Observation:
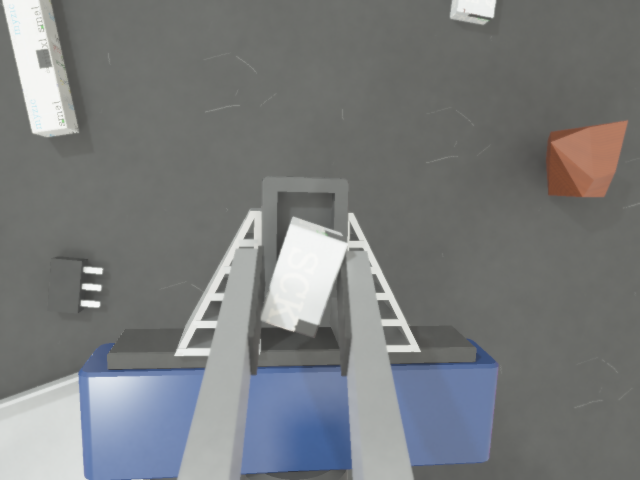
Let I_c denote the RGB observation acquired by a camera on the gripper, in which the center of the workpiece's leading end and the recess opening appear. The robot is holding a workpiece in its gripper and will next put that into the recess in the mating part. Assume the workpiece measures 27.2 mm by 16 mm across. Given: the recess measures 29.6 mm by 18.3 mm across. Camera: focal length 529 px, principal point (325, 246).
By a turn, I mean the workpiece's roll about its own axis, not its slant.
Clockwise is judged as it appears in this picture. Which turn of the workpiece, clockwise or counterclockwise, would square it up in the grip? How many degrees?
18 deg counterclockwise
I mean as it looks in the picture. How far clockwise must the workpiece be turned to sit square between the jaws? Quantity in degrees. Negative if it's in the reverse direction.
-18
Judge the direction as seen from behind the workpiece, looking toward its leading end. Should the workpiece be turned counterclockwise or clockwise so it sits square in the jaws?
Counterclockwise
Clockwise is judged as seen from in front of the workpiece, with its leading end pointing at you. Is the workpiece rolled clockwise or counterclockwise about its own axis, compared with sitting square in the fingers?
Counterclockwise
